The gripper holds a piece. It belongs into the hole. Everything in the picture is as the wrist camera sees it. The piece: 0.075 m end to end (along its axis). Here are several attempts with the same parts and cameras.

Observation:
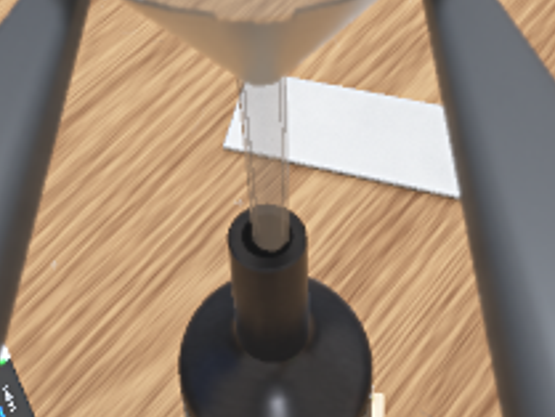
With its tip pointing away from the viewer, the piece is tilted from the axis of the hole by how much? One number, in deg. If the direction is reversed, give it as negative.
-1
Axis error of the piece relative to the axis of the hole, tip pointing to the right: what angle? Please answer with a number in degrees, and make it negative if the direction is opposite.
0
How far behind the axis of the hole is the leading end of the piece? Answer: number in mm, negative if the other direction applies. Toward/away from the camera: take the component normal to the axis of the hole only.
-2

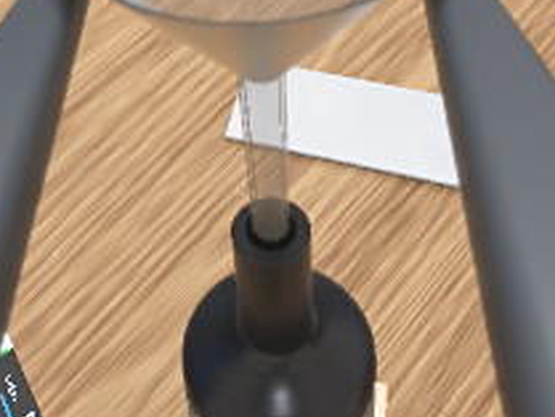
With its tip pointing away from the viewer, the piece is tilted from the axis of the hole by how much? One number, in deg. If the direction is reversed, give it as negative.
0
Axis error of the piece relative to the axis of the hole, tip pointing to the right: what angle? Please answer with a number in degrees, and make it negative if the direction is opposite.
0
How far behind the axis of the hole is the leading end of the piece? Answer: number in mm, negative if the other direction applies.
0

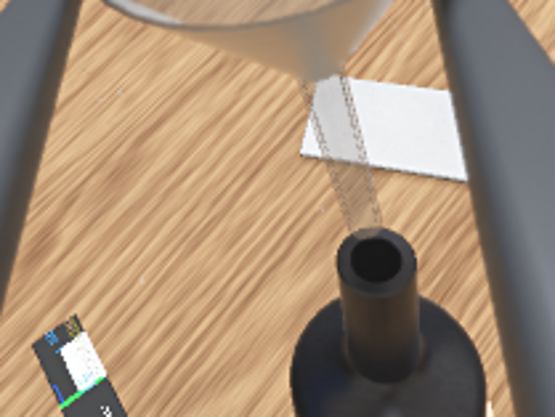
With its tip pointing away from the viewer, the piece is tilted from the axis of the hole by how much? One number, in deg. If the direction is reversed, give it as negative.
0
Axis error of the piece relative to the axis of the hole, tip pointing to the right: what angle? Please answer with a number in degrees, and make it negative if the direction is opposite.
+7
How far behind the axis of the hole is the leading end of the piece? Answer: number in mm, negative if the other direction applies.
+1

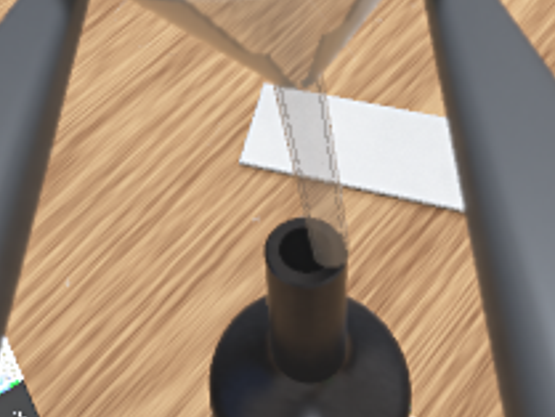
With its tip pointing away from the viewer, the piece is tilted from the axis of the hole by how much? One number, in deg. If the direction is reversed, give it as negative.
-4
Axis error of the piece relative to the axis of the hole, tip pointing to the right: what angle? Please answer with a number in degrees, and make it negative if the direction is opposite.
+8
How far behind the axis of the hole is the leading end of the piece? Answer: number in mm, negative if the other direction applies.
-1

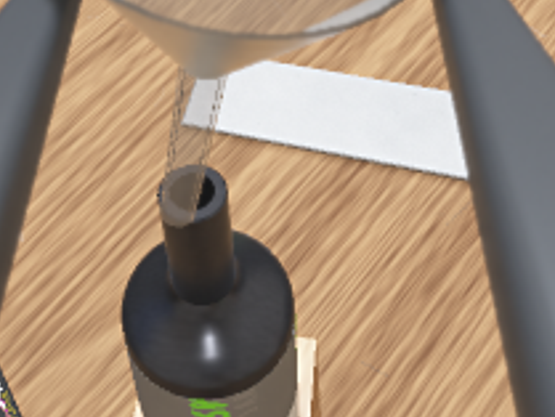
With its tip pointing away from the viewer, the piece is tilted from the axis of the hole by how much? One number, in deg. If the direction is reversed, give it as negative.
+4
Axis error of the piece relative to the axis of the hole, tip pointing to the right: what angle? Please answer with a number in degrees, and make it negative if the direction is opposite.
-11
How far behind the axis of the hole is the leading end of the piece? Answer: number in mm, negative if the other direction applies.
-13

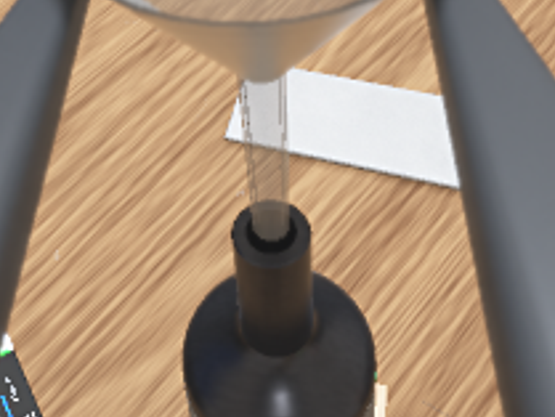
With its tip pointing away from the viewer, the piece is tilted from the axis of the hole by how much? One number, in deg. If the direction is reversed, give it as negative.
0
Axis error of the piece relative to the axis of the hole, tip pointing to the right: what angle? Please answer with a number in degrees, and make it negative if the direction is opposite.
0
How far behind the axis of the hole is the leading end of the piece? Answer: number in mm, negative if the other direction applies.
0

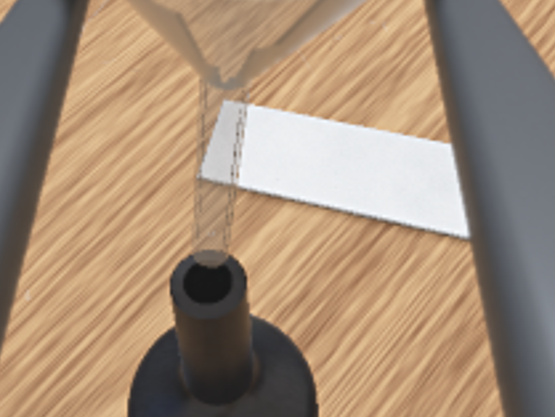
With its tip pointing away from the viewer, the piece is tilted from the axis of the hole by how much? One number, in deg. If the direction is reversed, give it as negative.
-3
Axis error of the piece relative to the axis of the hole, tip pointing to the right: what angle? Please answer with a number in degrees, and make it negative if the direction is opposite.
-8
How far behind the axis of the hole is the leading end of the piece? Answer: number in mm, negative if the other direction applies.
-3

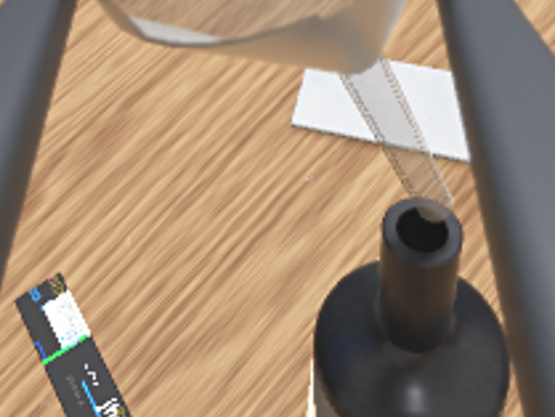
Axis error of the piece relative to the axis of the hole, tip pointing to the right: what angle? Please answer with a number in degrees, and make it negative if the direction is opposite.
+21
